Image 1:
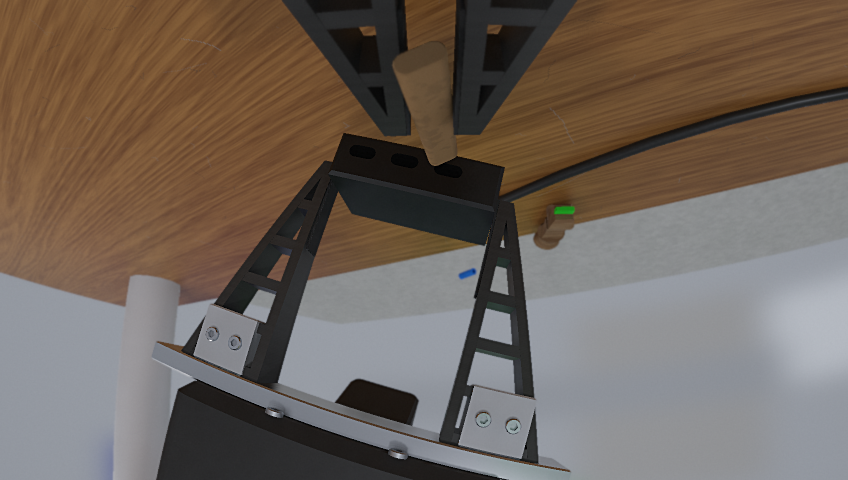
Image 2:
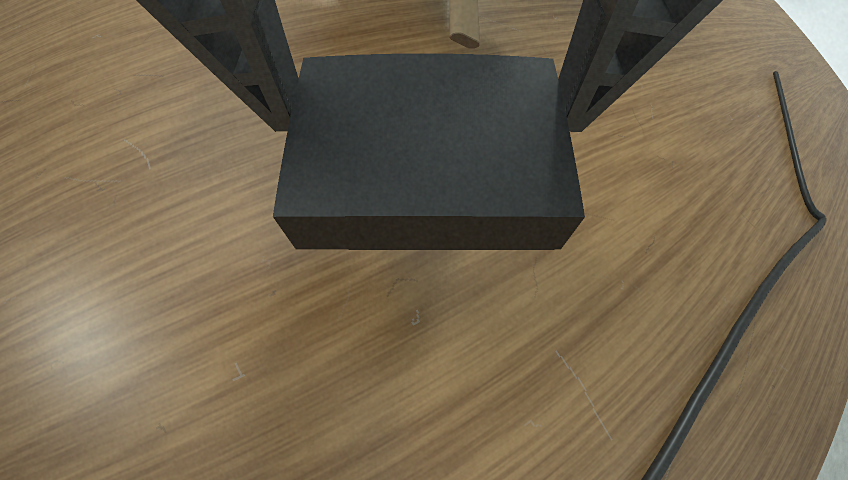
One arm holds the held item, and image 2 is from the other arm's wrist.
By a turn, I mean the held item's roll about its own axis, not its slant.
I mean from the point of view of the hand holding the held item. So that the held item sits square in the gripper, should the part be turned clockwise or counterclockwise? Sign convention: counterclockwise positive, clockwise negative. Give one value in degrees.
-22.8

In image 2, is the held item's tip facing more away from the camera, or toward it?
Toward
